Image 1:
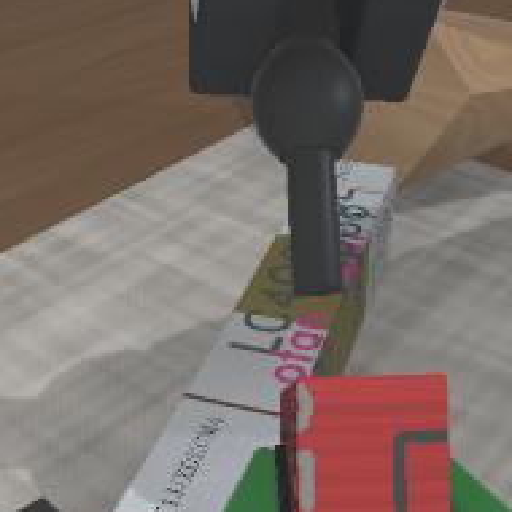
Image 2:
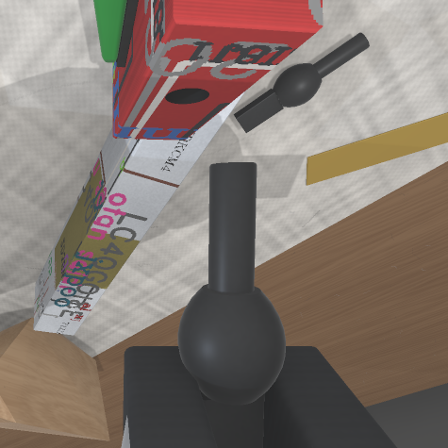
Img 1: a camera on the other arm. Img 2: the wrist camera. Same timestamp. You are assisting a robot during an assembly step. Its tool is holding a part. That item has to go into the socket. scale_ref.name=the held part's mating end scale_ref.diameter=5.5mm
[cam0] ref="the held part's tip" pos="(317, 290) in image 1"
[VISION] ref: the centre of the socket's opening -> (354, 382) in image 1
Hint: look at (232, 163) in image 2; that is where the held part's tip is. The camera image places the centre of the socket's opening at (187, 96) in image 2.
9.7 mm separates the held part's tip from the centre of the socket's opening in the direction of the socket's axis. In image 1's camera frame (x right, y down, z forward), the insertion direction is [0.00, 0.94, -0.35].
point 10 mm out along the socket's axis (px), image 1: (352, 292)
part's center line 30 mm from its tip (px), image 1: (303, 41)
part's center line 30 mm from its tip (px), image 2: (228, 399)
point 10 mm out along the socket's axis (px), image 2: (187, 172)
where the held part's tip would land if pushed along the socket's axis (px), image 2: (232, 84)
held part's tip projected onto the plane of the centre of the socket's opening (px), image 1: (319, 381)
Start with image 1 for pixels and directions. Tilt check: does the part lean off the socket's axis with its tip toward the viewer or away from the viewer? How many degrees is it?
toward, 7°
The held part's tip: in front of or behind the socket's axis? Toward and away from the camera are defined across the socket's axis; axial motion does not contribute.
in front
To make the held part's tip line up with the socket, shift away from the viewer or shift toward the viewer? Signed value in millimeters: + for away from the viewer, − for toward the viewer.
4.8
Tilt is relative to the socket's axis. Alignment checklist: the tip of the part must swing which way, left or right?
left
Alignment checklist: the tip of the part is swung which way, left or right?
right
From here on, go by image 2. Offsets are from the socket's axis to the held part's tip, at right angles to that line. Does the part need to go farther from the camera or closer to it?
Farther from the camera, by 2.5 mm.
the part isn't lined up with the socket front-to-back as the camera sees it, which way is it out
forward, toward the camera
